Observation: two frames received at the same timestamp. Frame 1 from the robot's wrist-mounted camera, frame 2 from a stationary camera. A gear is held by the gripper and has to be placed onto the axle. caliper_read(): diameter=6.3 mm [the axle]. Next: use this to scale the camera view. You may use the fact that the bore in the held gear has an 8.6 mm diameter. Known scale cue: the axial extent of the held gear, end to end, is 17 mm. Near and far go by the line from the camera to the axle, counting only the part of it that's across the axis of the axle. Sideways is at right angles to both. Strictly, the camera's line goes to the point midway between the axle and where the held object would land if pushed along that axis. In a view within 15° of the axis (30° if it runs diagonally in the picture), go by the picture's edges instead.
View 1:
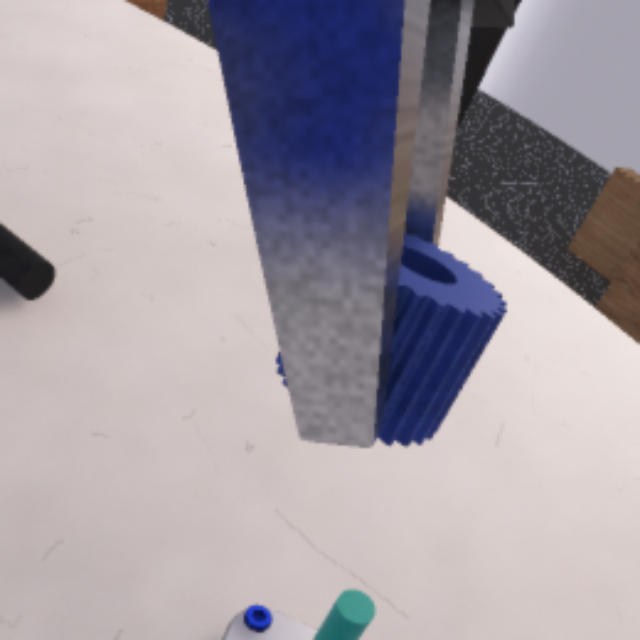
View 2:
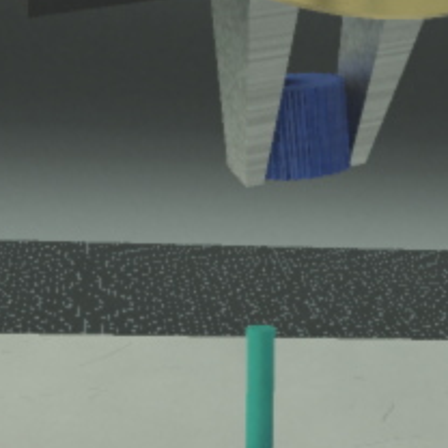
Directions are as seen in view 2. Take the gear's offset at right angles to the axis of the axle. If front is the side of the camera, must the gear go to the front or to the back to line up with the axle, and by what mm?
To the back, 12 mm.

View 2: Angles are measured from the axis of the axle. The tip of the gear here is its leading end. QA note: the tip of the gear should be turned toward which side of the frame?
Left

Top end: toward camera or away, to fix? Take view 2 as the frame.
away

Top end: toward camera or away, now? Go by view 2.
toward

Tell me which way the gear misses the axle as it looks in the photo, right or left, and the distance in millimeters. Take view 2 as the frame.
Right, 8 millimeters

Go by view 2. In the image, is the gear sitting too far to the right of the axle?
Yes

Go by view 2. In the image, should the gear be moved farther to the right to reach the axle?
No
